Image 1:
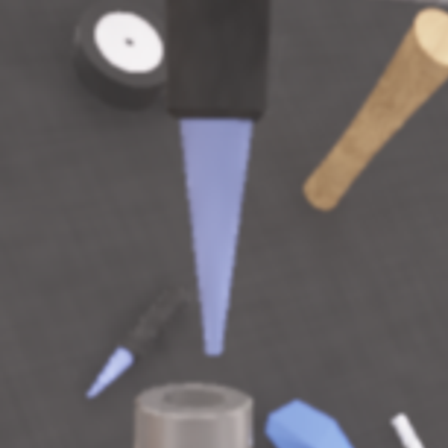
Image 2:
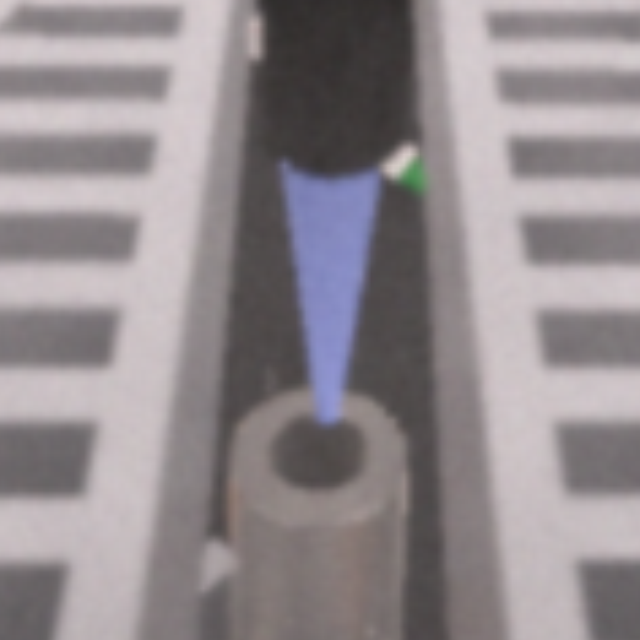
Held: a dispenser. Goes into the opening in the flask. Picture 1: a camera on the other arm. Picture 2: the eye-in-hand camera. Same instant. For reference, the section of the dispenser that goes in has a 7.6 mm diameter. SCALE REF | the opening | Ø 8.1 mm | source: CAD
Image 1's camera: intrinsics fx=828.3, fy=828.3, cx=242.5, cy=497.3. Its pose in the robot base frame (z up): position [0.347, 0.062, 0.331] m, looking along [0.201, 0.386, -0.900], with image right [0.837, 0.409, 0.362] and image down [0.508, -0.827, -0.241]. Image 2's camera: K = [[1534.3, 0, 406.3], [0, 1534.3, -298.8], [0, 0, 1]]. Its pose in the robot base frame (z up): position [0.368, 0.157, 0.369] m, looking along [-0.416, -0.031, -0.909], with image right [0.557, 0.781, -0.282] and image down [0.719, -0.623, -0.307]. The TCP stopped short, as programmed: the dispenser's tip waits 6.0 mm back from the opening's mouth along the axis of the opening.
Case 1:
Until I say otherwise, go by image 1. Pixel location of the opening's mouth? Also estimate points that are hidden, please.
(194, 398)
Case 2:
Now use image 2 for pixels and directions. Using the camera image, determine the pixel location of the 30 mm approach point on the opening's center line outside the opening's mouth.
(324, 134)
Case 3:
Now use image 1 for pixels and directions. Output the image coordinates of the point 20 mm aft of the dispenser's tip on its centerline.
(215, 172)
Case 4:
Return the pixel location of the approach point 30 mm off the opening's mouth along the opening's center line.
(194, 131)
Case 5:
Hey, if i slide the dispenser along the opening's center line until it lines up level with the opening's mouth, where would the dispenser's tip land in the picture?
(213, 401)
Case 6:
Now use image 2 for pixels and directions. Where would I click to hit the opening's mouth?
(318, 451)
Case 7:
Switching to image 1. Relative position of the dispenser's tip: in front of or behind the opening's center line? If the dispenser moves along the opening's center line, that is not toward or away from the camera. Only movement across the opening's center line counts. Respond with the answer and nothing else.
In front
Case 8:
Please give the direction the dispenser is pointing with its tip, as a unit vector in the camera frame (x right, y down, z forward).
[-0.03, 0.92, 0.39]
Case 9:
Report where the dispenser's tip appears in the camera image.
(213, 352)
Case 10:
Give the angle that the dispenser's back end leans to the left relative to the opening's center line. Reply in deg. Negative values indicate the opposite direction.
0
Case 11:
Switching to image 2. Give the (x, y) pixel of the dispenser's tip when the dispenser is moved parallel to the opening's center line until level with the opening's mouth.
(326, 476)
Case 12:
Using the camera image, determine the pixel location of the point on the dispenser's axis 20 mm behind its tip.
(331, 201)
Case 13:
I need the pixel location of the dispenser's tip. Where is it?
(327, 416)
